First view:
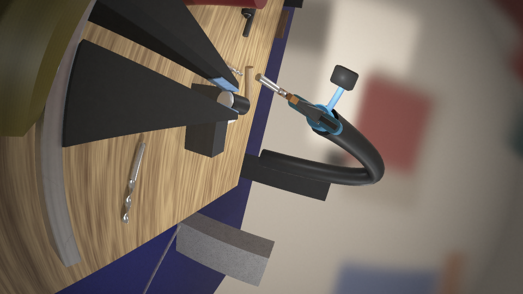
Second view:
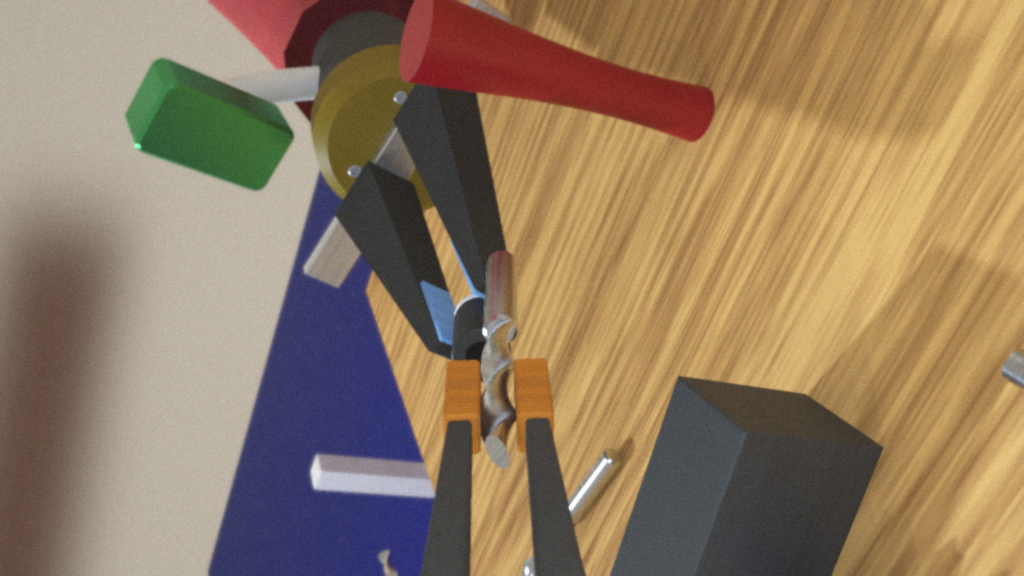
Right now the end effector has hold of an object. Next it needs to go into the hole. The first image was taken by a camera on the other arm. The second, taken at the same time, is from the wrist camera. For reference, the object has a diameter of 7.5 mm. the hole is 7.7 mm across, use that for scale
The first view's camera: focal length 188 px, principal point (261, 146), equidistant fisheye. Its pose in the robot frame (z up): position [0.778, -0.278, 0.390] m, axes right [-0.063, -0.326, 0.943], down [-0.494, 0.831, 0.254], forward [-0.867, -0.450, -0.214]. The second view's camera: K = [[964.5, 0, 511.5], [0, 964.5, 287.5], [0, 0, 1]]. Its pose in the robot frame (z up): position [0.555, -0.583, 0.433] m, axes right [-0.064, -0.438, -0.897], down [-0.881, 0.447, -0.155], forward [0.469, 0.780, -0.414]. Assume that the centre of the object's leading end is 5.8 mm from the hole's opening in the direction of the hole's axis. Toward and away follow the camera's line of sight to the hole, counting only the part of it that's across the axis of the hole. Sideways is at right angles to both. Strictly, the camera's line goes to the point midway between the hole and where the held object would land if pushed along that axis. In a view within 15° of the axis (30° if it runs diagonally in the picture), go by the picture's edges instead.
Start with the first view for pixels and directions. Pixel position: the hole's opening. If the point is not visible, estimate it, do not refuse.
(242, 106)
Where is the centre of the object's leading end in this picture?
(258, 76)
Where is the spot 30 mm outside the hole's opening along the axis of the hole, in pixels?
(260, 111)
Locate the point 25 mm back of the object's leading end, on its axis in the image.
(271, 85)
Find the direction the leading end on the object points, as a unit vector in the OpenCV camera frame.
[-0.51, -0.04, -0.86]
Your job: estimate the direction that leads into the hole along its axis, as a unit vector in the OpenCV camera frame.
[-0.51, 0.00, -0.86]
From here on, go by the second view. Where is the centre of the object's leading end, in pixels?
(501, 263)
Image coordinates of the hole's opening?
(481, 356)
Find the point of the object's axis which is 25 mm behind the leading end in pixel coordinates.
(500, 308)
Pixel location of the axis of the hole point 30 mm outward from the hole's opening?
(480, 414)
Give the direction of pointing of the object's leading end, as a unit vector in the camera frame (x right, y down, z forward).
[0.00, -0.42, 0.91]
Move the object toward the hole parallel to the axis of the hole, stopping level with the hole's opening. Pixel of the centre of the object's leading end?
(501, 254)
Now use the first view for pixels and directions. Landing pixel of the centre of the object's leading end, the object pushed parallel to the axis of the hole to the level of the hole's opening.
(254, 74)
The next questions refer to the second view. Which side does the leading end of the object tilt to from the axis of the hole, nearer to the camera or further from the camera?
nearer
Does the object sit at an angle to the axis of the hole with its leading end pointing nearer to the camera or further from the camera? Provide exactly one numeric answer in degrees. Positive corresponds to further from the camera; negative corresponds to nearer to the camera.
-2
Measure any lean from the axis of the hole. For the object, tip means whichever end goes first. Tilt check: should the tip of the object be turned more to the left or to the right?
left
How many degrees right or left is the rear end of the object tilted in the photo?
2° left.
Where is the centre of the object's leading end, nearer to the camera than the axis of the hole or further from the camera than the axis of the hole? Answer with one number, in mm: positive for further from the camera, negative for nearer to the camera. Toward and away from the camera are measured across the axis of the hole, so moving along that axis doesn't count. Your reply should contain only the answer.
-28.6
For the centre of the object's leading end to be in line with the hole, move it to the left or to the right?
left
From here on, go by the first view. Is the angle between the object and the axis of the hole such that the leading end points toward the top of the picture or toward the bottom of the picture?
up
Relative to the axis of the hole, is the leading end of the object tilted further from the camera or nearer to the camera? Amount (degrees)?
1° further
